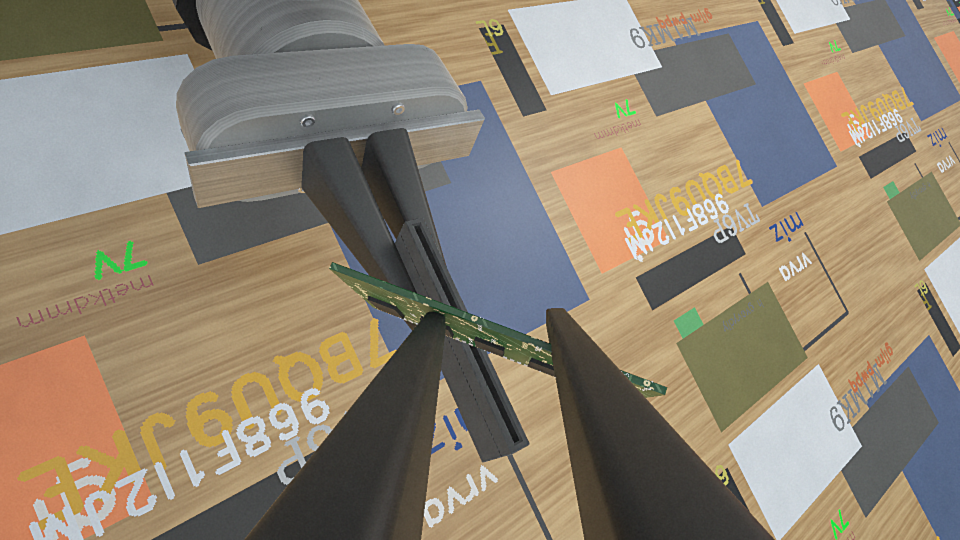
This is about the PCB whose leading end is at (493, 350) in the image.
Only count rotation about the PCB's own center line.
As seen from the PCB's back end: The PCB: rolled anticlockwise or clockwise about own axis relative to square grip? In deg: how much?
Clockwise, 22 deg
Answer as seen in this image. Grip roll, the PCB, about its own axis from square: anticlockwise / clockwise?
Clockwise
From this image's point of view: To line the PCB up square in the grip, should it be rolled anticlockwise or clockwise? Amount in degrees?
Anticlockwise, 22 deg
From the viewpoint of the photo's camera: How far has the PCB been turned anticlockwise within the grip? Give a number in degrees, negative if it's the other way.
-22
